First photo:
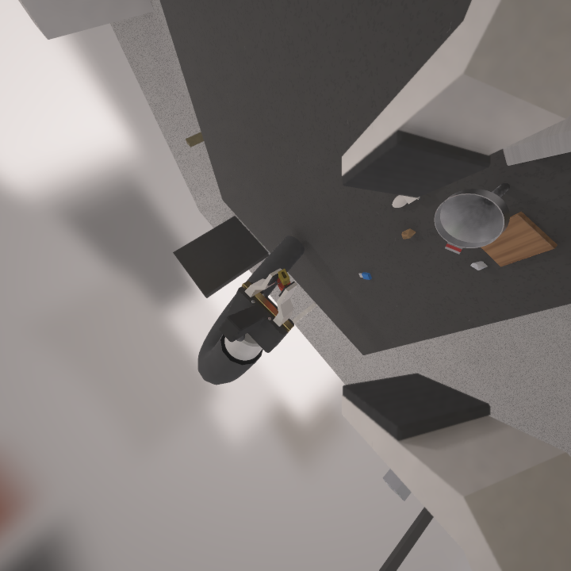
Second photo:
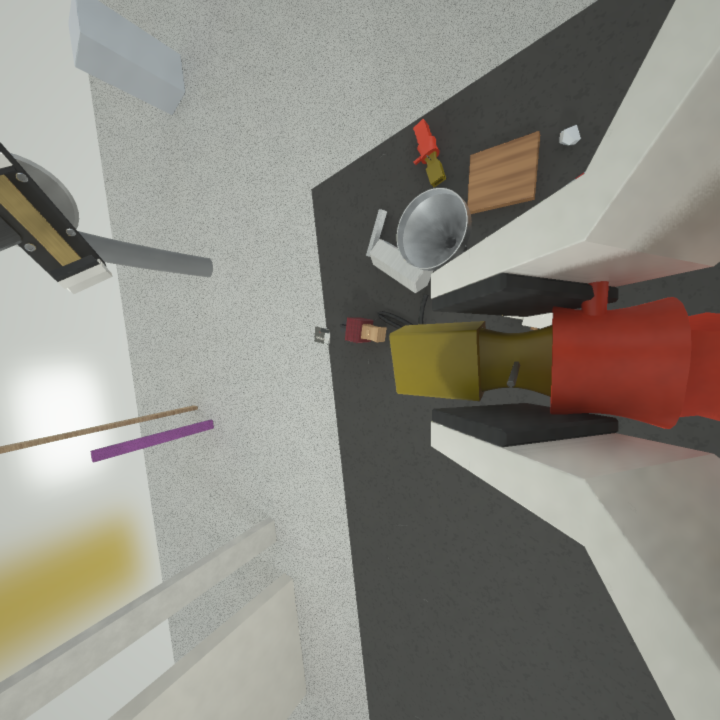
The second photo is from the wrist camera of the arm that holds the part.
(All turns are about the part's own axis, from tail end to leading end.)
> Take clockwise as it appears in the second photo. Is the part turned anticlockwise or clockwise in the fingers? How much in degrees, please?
18° anticlockwise
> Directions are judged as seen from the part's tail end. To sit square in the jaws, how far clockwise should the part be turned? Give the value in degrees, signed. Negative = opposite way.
18
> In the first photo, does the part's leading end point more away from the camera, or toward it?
toward
